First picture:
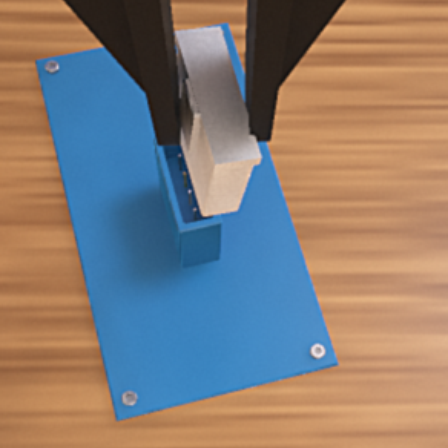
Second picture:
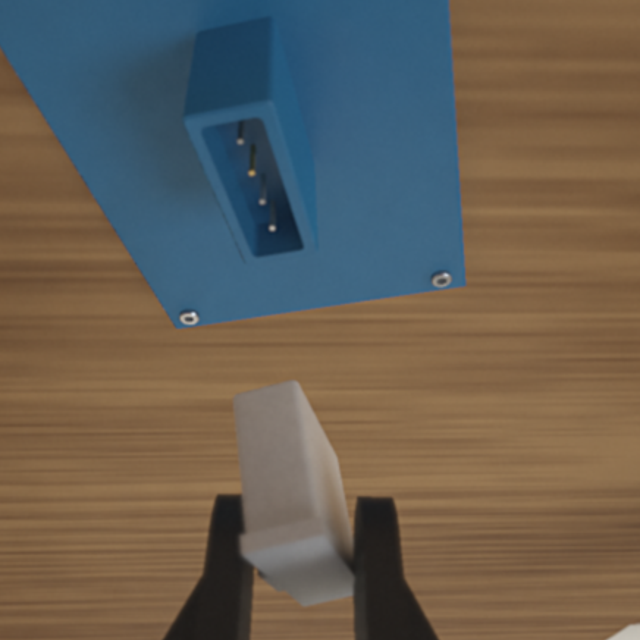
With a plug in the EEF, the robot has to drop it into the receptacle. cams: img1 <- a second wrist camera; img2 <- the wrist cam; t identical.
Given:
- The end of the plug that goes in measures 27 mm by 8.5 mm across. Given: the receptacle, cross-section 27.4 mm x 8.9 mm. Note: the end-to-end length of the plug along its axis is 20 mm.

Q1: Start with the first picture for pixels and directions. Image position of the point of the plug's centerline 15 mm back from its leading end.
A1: [214, 111]
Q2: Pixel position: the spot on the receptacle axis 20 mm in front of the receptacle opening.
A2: [183, 128]
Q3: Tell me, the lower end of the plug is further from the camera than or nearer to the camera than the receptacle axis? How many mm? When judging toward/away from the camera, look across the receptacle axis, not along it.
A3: Nearer, 16.6 mm
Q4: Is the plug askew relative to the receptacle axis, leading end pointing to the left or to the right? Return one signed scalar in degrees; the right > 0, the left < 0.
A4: -8
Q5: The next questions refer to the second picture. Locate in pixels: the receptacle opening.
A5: [257, 194]
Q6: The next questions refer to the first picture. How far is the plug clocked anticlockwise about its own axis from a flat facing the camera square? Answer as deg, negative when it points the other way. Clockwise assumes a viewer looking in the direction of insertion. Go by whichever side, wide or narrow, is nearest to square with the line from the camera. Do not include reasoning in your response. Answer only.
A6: +26
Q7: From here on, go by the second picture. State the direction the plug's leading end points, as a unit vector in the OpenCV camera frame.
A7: [-0.16, -0.77, 0.62]
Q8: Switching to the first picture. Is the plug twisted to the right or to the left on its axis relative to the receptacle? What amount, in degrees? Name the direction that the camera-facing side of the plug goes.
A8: Right, 1°
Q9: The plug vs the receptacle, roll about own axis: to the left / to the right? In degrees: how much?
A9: Right, 1°
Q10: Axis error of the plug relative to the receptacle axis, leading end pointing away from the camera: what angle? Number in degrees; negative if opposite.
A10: +2
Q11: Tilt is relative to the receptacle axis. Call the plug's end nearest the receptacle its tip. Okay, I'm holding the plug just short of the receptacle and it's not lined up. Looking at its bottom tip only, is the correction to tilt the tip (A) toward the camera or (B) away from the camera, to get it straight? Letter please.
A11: A
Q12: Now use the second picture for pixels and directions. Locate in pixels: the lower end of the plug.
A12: [289, 429]
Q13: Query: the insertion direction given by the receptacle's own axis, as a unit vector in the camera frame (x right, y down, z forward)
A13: [-0.02, -0.76, 0.65]
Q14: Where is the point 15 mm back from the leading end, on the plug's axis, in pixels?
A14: [306, 537]
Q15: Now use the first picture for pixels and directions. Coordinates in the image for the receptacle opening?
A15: [187, 178]
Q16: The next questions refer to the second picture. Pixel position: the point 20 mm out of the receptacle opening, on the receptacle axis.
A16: [252, 299]
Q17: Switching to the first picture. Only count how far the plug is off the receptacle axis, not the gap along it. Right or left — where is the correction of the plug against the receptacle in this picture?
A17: Left
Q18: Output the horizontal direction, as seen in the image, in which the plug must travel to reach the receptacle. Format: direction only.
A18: left
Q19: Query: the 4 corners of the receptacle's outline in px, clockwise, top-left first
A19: [160, 141], [190, 135], [214, 217], [183, 224]
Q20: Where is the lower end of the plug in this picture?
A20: [204, 159]
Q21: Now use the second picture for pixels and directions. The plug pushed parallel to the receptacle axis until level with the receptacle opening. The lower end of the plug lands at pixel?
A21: [289, 266]
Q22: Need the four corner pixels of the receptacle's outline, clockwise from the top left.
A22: [198, 128], [261, 115], [305, 249], [253, 258]
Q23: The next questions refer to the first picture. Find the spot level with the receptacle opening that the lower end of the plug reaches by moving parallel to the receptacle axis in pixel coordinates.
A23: [205, 231]
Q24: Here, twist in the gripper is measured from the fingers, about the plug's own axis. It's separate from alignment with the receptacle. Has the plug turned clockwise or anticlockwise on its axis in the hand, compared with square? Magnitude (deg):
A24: Anticlockwise, 14°
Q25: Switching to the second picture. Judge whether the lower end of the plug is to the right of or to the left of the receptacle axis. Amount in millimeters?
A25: Right, 5.3 mm
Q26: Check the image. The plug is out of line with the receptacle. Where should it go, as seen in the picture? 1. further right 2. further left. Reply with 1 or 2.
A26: 2
